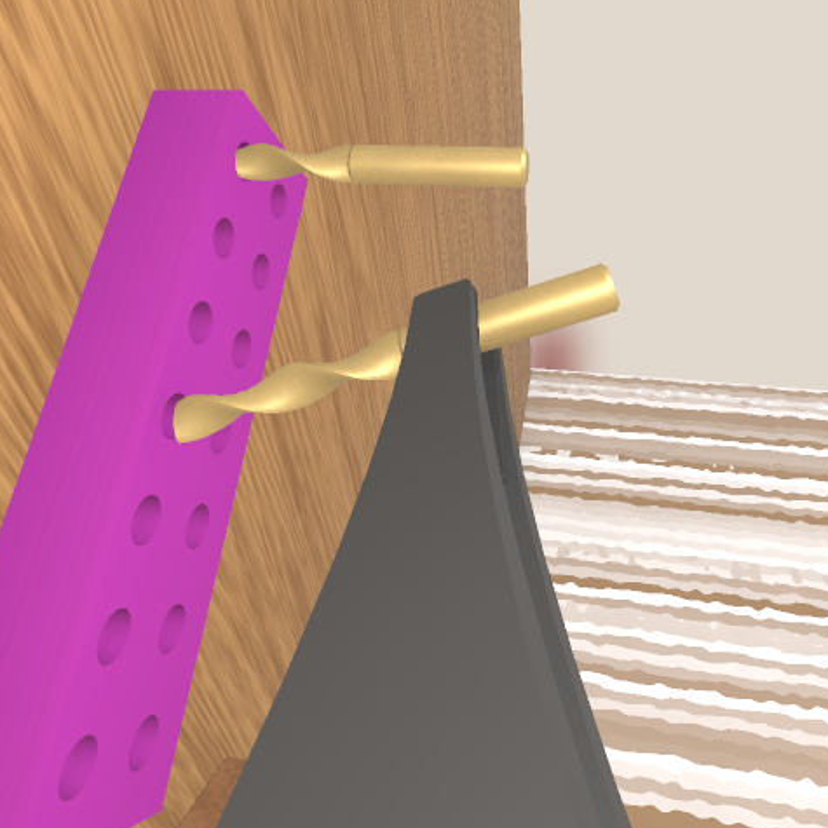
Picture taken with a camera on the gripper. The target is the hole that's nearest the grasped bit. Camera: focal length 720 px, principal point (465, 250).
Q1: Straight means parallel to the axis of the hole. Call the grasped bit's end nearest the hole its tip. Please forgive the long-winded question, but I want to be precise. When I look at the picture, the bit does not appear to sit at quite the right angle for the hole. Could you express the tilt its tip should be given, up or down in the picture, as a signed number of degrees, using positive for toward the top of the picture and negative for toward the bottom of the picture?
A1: +20°
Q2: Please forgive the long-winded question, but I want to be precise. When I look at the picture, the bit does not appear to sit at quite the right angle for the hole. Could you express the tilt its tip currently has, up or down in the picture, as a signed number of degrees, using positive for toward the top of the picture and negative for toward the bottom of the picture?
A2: -20°
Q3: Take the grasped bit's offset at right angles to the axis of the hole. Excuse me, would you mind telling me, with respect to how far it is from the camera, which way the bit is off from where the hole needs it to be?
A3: Too near the camera
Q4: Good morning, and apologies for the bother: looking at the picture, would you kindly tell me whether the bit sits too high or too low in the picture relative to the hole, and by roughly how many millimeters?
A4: Too low, by 1 mm
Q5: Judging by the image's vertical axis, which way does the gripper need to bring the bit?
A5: Up
